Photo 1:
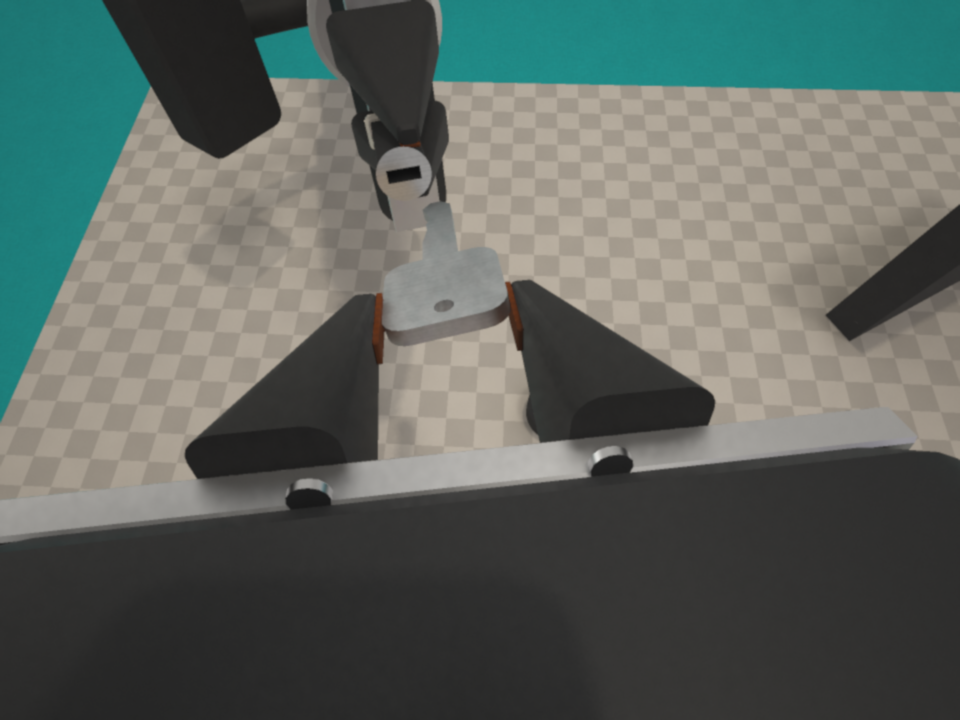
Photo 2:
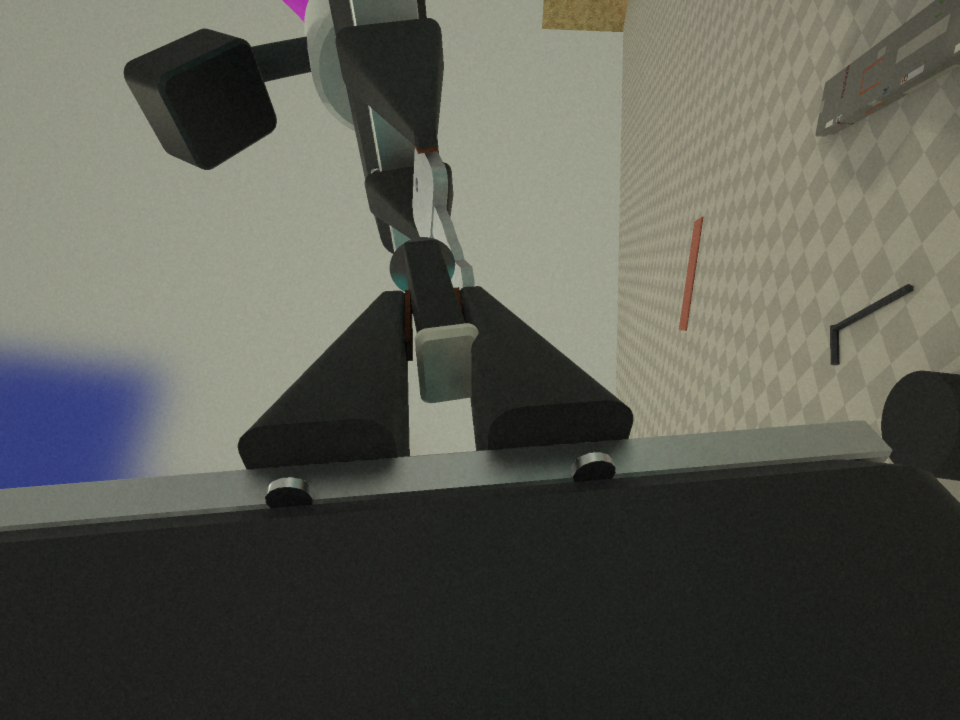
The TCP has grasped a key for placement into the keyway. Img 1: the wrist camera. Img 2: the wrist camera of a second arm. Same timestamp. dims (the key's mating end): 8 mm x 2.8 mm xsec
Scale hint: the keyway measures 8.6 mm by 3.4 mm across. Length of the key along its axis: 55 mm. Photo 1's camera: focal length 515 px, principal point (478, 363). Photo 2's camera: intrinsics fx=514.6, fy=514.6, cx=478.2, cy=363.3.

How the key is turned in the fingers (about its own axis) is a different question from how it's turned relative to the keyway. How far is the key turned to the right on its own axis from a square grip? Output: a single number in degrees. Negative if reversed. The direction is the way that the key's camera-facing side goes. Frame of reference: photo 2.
9
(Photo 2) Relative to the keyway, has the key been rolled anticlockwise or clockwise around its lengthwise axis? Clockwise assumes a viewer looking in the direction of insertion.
Anticlockwise
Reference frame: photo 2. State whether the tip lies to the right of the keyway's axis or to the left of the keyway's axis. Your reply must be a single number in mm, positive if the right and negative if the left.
8.1
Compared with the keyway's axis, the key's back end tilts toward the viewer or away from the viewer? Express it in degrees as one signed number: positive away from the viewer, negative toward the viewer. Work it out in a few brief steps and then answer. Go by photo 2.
Tip at (468, 287)
50 mm back along its center line: (423, 185)
If it were straight, that would be at (435, 200)
The difference has a component of 18.4 px toward the viewer
At about 3.33 px/mm, that's 18.4 / 3.33 = 5.5 mm
Its back end leans asin(5.5 / 50) = 6° that way, so its tip points away from the viewer
=> -6
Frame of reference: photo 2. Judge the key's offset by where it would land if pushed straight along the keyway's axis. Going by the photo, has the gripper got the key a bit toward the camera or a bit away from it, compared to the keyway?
A bit away from the camera, 8.8 mm.
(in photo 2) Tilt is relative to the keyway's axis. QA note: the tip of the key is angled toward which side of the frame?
Right
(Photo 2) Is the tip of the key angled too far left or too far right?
Too far right
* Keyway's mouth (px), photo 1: (404, 174)
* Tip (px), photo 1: (436, 207)
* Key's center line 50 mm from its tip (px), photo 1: (446, 313)
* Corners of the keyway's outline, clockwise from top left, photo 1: (385, 171), (419, 165), (421, 178), (388, 184)
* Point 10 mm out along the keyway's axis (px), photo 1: (408, 191)
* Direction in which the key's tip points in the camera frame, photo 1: [-0.10, -0.64, 0.76]
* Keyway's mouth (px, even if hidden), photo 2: (422, 267)
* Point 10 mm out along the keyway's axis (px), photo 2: (417, 245)
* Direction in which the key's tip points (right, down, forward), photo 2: [0.27, 0.69, -0.67]
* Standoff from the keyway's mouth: 0.7 mm
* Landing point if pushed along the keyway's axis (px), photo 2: (468, 289)
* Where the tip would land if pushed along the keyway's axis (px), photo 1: (435, 205)
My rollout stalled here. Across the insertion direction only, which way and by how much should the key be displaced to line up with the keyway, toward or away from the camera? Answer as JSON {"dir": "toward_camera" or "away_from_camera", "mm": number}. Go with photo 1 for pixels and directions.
{"dir": "toward_camera", "mm": 10.5}
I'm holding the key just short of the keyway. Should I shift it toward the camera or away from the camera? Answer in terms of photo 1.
I should shift it toward the camera.
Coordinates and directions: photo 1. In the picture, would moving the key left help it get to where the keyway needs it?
Yes
